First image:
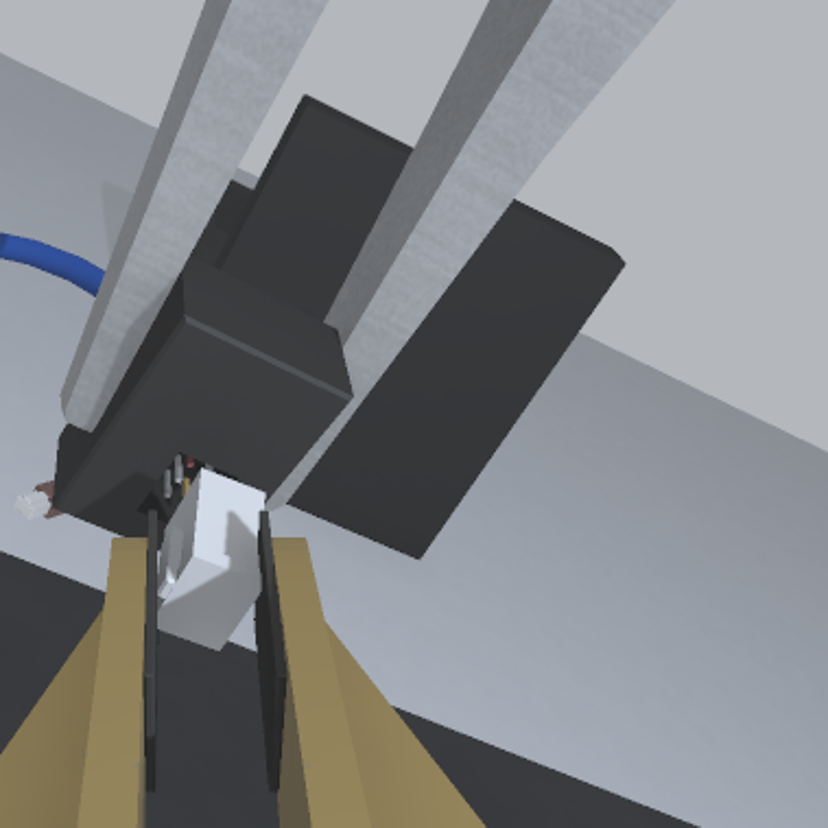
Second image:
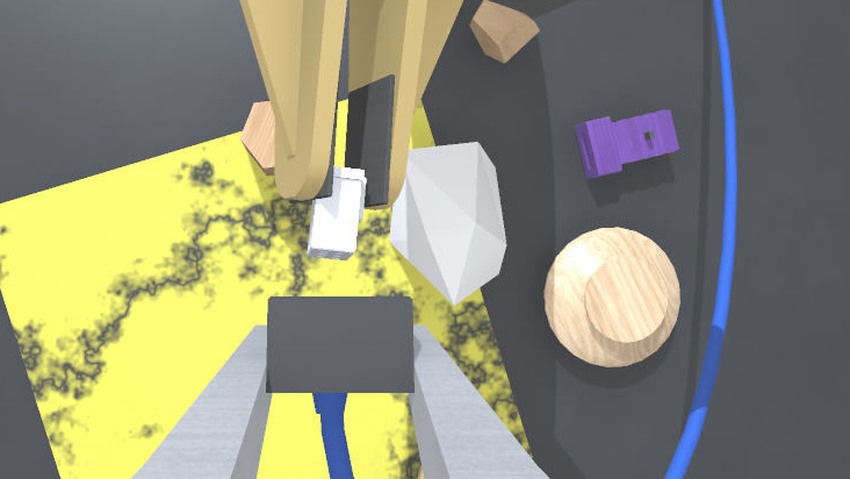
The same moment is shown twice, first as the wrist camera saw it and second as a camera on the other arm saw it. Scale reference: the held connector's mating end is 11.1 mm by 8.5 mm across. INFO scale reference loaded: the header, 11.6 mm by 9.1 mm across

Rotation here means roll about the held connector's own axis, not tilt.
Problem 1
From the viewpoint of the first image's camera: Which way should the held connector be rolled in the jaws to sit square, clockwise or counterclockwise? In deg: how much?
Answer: 23° counterclockwise
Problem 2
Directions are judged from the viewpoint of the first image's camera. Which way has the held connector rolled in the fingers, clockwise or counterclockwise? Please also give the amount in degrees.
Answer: 23° clockwise
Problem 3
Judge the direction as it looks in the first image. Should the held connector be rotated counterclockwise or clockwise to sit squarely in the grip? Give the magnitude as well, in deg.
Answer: 23° counterclockwise
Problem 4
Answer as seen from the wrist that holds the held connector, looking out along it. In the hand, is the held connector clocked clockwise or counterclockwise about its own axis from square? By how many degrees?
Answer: 23° clockwise
